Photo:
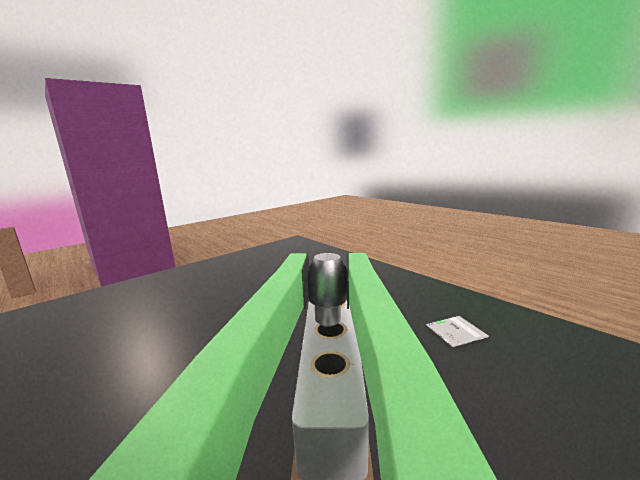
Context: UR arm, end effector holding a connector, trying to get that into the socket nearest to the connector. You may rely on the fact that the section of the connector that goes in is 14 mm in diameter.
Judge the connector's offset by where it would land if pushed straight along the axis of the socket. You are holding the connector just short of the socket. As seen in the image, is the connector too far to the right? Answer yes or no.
No

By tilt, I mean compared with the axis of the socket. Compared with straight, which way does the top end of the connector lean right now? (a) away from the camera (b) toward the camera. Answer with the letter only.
a

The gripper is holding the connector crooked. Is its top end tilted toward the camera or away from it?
away

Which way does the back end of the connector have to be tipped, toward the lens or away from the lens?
Toward the lens

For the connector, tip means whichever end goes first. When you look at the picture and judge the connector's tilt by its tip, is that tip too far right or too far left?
The tip is too far left.
